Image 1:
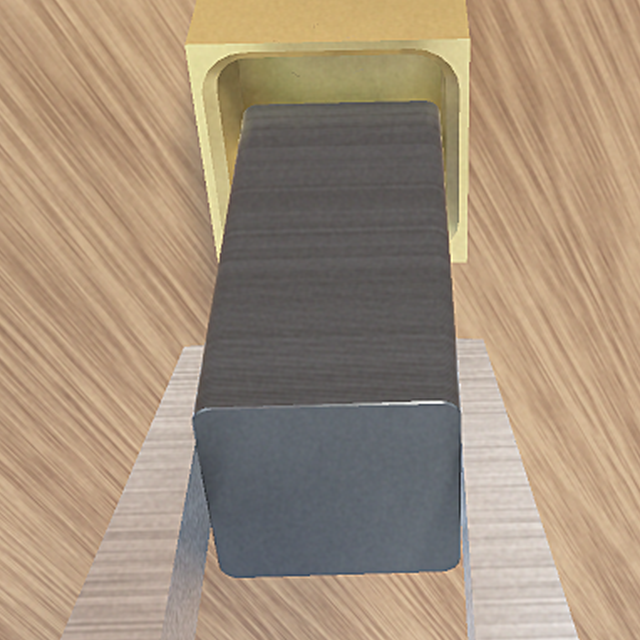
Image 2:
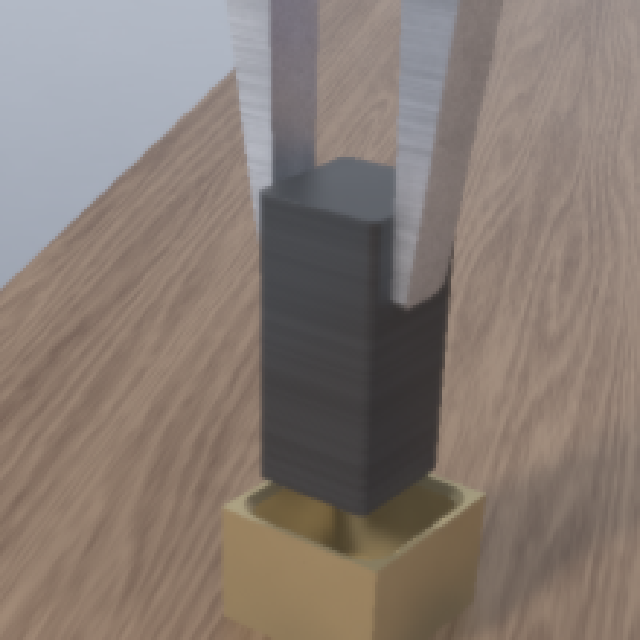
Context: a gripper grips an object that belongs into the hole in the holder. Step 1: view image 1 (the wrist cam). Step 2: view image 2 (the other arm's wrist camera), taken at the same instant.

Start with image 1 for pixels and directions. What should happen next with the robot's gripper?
It's lined up and straight, so push it straight in.

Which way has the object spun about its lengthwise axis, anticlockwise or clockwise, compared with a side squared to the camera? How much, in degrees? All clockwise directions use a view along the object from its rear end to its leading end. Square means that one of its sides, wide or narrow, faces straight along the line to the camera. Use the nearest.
Anticlockwise, 5°

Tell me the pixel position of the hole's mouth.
[335, 161]

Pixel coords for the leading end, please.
[346, 184]

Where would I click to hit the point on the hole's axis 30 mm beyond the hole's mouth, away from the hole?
[329, 277]

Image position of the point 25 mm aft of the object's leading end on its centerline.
[342, 284]

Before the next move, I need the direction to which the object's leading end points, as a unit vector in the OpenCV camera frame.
[-0.03, -0.63, 0.77]

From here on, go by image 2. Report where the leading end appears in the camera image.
[348, 471]

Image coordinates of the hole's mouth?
[354, 500]

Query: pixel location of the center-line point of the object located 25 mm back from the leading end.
[352, 368]

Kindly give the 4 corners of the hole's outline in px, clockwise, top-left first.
[243, 505], [338, 447], [464, 494], [372, 560]

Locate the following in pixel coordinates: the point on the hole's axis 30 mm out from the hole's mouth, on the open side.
[360, 378]

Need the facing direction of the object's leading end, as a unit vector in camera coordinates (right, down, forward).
[0.01, 0.81, 0.58]

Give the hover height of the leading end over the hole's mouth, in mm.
6.9 mm

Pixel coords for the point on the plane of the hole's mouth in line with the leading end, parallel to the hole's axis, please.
[347, 498]

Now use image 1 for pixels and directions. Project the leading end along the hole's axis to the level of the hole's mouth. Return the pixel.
[347, 159]
